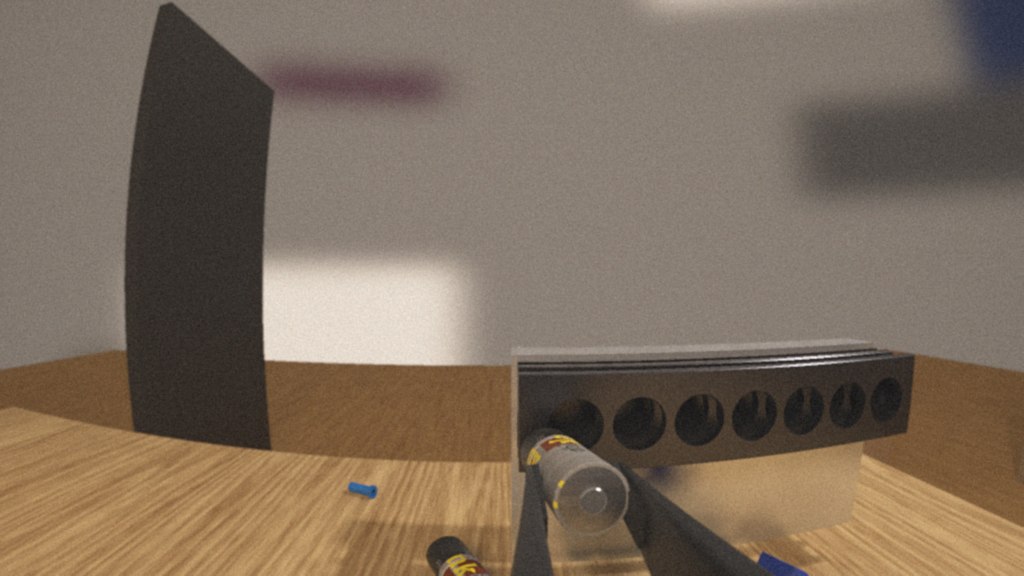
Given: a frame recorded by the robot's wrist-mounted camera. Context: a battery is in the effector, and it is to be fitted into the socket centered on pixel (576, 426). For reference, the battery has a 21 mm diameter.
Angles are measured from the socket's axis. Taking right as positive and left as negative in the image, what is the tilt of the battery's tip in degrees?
-8.1°

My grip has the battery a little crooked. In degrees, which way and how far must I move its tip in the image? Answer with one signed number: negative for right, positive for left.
-8.1°

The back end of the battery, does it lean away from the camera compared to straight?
No

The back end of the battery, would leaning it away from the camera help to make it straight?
Yes

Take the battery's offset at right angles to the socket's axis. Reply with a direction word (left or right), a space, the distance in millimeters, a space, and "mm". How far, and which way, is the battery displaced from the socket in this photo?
left 14.6 mm

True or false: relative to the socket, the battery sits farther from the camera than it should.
True
